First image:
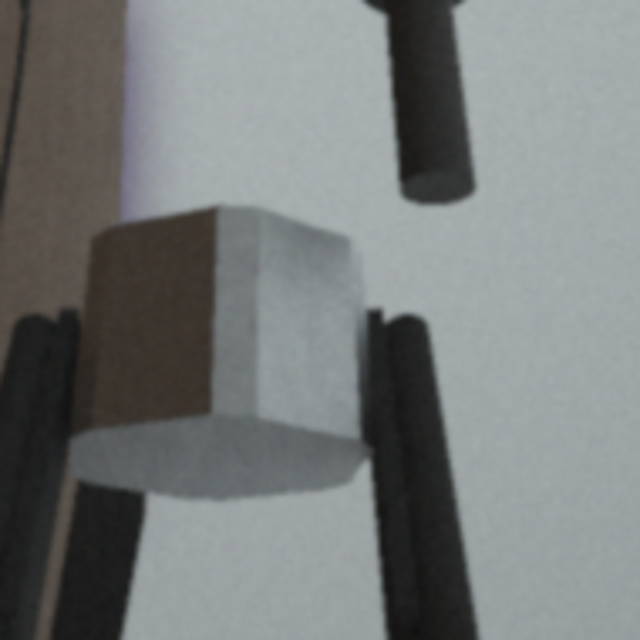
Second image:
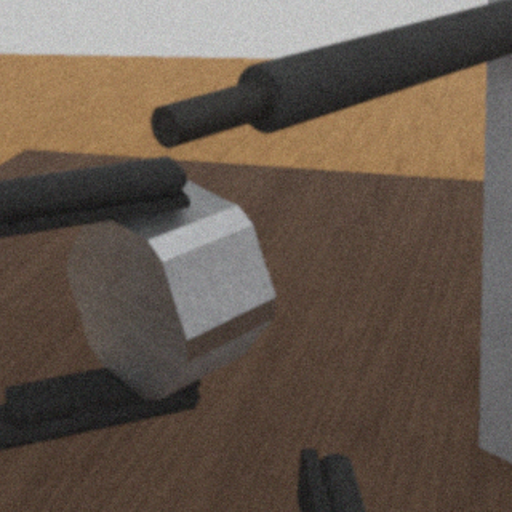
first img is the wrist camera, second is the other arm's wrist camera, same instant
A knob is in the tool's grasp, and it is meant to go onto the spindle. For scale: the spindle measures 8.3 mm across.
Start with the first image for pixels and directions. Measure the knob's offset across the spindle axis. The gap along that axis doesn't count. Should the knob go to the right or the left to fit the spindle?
It should go to the right.

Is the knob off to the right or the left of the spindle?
It's off to the left.

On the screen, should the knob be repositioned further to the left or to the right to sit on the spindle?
It should be repositioned further to the right.

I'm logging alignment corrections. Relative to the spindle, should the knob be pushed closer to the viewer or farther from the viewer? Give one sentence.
It should be pushed closer to the viewer.

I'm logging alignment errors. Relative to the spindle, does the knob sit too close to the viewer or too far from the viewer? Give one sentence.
It sits too far from the viewer.

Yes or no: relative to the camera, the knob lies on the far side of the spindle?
Yes
